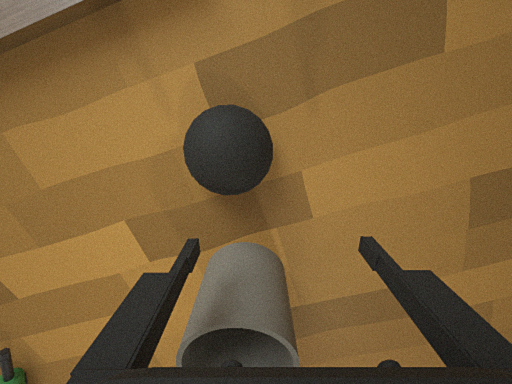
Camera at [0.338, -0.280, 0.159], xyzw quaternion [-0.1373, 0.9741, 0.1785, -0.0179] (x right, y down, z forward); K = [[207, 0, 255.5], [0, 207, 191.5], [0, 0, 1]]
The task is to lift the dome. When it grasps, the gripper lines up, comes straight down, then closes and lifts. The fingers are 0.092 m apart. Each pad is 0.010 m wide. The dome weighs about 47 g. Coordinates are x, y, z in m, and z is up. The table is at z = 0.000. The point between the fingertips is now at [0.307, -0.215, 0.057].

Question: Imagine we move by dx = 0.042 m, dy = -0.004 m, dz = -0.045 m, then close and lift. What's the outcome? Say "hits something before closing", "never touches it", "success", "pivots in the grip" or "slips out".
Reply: slips out

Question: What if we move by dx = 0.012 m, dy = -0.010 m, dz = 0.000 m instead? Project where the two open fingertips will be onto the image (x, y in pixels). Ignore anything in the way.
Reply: [181, 225] and [346, 223]

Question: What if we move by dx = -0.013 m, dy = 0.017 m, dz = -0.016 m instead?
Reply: [219, 255] and [354, 253]

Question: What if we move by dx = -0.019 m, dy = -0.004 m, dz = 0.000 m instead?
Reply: [232, 247] and [392, 245]

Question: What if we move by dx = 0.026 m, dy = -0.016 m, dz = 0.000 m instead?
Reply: [158, 210] and [327, 207]

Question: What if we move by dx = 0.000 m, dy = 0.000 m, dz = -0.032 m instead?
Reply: [211, 218] and [338, 216]

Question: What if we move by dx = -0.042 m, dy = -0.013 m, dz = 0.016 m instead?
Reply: [277, 263] and [462, 261]

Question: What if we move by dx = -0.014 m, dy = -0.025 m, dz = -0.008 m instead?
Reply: [234, 208] and [394, 205]

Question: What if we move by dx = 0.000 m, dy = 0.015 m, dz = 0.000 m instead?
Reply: [195, 265] and [347, 263]
